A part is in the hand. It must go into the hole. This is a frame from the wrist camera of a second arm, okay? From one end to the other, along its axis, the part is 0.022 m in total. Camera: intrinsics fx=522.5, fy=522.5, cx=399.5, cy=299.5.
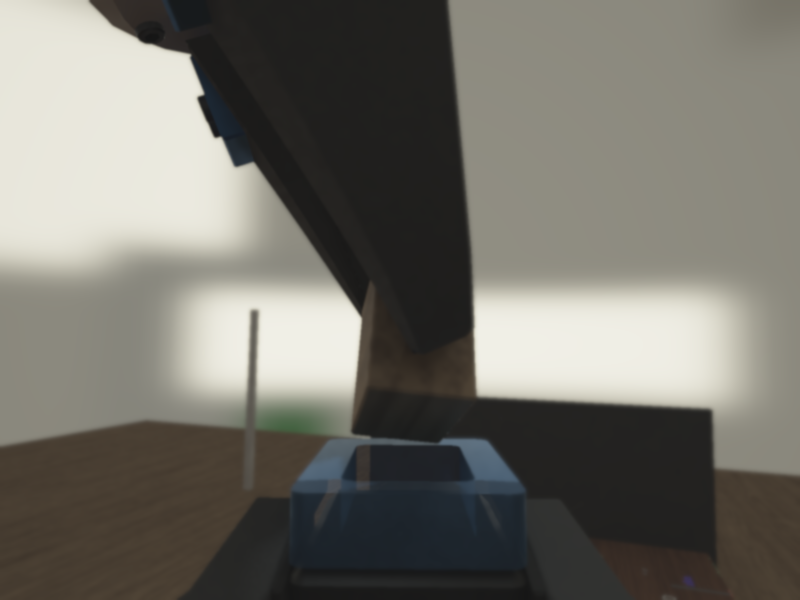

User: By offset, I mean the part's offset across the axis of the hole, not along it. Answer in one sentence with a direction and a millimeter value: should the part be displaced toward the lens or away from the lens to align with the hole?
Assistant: It should be displaced 1.8 mm toward the lens.

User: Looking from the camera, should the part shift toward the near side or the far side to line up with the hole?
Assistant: Near side

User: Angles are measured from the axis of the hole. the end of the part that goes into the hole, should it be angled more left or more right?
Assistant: right

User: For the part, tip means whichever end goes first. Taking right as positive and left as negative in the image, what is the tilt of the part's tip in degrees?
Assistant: -2°

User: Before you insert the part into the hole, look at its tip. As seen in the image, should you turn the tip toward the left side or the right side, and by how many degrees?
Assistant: The right side, 2 degrees

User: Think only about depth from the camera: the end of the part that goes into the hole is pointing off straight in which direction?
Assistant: Toward the camera

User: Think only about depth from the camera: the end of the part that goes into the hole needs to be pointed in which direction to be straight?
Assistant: Away from the camera
